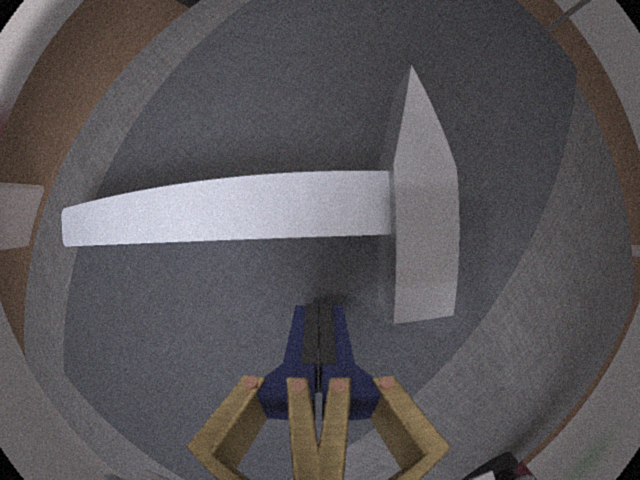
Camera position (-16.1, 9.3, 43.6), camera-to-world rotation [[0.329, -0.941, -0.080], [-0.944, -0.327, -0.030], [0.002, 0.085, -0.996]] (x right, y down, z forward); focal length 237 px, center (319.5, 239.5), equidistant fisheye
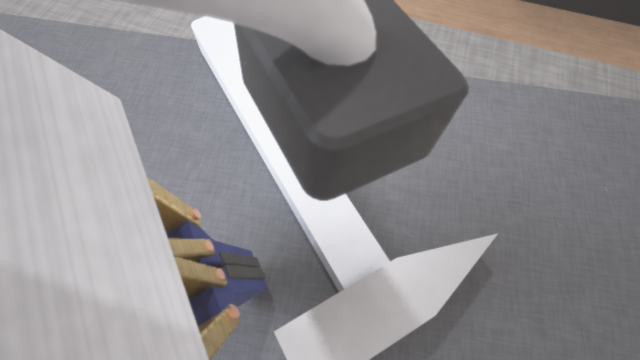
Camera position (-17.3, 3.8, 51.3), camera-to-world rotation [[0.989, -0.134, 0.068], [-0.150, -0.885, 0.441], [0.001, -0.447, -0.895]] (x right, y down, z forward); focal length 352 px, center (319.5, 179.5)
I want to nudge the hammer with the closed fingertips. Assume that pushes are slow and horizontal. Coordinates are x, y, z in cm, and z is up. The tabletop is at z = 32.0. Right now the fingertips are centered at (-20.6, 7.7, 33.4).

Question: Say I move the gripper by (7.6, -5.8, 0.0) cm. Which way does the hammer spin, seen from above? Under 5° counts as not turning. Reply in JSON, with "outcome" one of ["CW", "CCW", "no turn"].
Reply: {"outcome": "CCW"}
